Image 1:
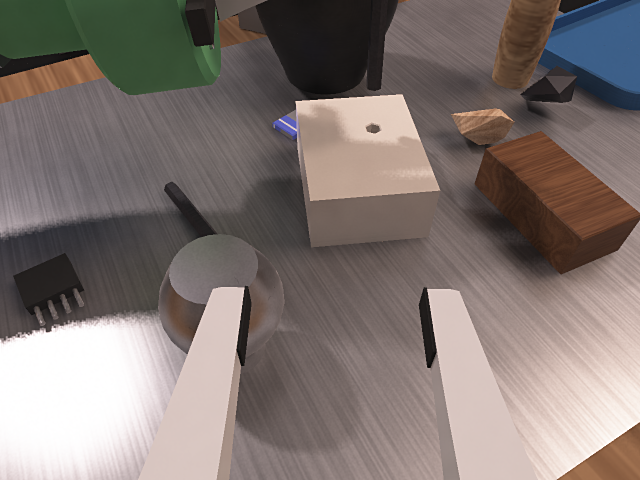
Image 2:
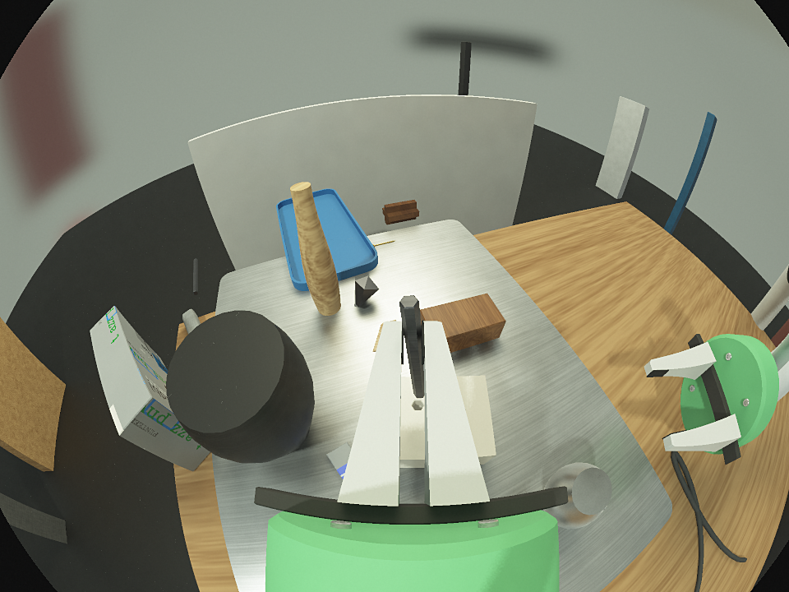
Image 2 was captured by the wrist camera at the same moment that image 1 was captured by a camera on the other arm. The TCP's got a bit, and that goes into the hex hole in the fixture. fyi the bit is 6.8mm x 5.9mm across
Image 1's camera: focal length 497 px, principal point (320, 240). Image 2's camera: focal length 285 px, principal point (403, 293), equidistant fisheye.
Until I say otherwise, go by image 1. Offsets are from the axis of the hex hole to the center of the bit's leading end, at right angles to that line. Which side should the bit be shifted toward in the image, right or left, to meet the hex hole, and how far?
Right, 2 mm
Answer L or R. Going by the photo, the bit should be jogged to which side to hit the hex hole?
R
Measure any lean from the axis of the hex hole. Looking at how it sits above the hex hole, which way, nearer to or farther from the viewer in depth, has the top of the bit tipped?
Away from the viewer
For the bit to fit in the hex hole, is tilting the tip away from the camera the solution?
Yes
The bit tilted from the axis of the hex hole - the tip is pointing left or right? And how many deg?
right, 2°
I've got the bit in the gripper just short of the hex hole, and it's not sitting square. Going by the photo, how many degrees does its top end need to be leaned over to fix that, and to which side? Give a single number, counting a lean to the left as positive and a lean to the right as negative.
-2°
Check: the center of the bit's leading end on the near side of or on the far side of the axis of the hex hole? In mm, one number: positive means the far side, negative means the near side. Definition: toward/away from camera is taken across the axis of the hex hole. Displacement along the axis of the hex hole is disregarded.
0
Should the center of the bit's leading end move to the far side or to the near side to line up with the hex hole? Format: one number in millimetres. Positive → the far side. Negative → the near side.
0
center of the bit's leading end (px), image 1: (373, 88)
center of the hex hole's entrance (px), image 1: (373, 128)
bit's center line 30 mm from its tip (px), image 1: (378, 17)
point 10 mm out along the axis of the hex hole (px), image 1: (375, 109)
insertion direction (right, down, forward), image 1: [0.00, 0.65, 0.76]
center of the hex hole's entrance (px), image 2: (417, 405)
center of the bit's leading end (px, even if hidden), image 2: (419, 393)
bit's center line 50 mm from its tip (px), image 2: (413, 342)
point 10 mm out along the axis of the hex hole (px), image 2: (418, 398)
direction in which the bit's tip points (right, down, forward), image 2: [0.09, 0.69, 0.71]
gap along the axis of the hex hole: 21 mm
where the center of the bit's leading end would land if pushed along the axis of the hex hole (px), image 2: (418, 407)
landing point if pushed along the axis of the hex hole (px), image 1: (369, 128)
